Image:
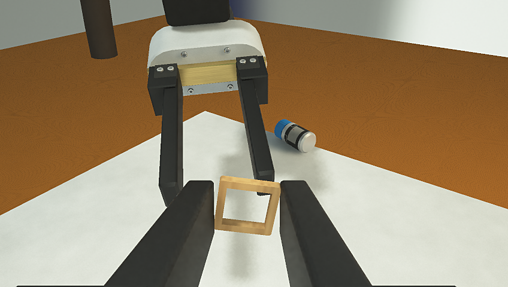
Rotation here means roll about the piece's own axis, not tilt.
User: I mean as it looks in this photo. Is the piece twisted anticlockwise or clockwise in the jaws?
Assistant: Clockwise
